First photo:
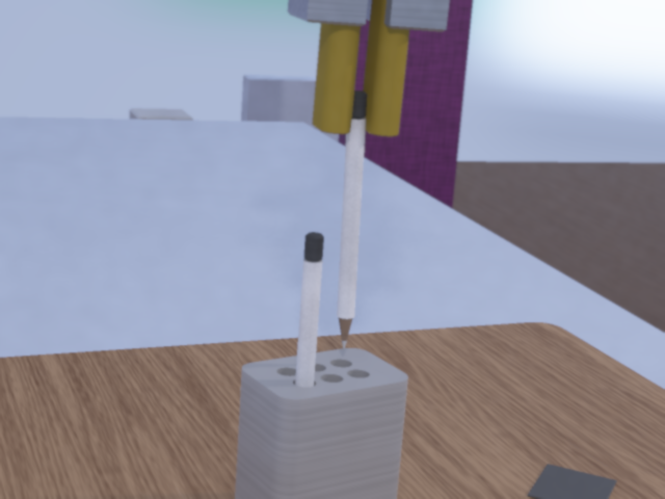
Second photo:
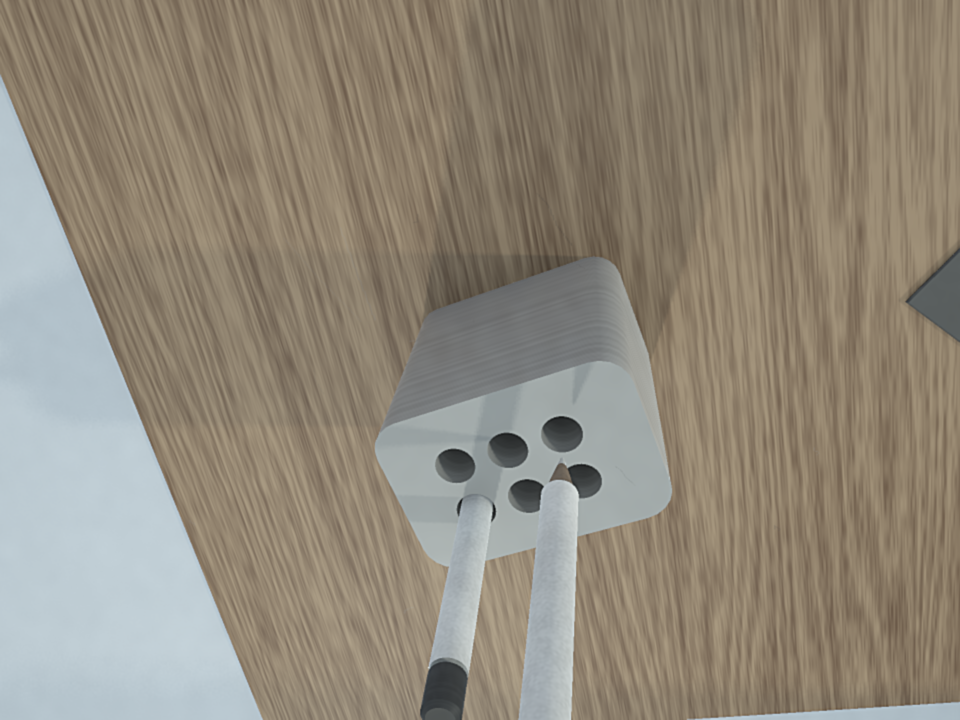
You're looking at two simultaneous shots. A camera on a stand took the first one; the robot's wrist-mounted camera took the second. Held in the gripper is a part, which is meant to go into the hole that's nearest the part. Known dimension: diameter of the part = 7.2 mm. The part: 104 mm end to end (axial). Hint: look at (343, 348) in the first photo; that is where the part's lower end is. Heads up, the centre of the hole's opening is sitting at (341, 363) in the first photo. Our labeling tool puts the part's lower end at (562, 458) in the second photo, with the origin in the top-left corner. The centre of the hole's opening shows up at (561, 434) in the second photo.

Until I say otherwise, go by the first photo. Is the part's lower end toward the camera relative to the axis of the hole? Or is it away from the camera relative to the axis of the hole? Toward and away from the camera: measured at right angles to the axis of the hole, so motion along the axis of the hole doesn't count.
Toward

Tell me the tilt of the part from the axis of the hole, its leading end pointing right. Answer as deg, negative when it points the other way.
1
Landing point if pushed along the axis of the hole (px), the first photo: (342, 364)
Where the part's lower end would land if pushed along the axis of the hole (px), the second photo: (562, 441)
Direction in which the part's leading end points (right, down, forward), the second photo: [0.13, -0.42, 0.90]

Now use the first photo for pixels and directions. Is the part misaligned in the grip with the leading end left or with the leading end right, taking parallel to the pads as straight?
Right
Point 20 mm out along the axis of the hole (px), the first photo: (344, 316)
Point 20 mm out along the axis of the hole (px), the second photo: (560, 486)
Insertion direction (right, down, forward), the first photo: [-0.07, 0.96, 0.26]
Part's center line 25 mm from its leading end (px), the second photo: (557, 530)

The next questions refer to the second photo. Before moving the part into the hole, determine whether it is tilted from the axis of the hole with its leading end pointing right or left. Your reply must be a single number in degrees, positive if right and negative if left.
1
